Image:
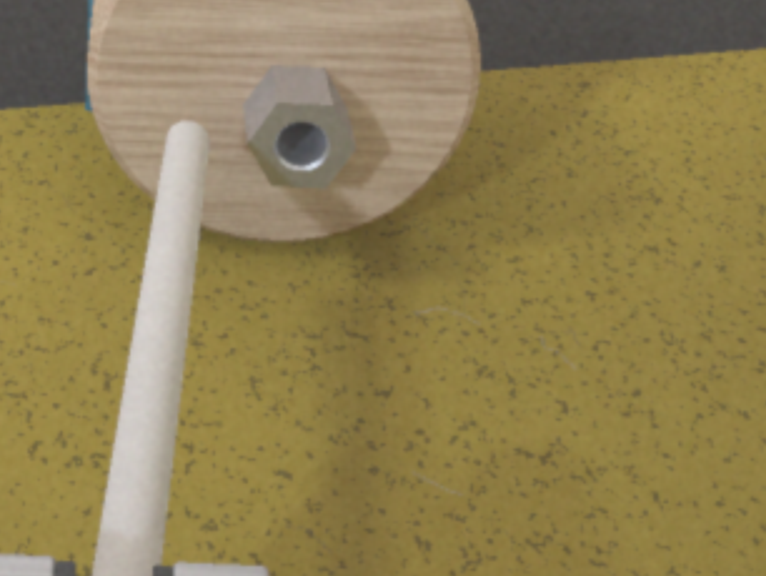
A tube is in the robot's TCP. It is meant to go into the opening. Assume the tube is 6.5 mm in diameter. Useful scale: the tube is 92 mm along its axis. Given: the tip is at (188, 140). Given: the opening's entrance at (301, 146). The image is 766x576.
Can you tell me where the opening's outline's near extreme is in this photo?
(299, 124)
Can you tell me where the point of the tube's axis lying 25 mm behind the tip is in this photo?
(172, 247)
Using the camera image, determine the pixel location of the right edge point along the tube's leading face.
(209, 139)
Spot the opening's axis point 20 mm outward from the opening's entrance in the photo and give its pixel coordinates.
(315, 227)
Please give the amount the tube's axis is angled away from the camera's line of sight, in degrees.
33
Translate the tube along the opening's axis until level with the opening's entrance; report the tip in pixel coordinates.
(187, 110)
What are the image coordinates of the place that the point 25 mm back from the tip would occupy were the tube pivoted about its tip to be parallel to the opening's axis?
(191, 249)
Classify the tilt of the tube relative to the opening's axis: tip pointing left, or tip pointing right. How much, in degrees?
6° right
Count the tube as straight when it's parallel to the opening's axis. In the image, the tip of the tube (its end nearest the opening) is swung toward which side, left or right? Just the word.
right
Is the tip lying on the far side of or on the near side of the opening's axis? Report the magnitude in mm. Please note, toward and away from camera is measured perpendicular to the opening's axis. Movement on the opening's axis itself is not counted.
8.2 mm to the near side
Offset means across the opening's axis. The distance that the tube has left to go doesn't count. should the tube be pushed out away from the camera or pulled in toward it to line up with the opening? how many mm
pushed out away from the camera, 8.2 mm
